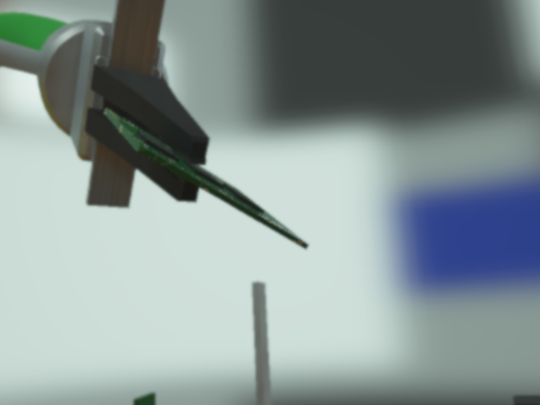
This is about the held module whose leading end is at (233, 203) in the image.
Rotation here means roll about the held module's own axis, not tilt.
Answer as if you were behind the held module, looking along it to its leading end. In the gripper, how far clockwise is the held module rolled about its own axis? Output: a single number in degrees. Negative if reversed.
-23
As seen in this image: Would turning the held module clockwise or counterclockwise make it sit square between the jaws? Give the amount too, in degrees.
23 degrees counterclockwise
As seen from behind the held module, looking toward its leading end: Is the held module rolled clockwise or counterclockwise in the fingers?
counterclockwise
